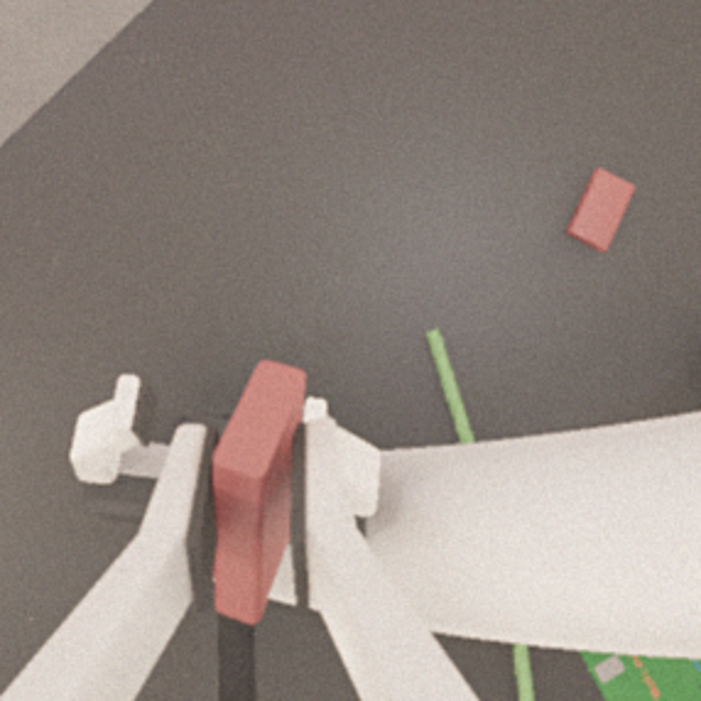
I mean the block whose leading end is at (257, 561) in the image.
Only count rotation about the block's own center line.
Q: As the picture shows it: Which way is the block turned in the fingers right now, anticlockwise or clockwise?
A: Clockwise
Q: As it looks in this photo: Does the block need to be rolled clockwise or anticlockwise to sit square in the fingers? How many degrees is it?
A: 18 degrees anticlockwise
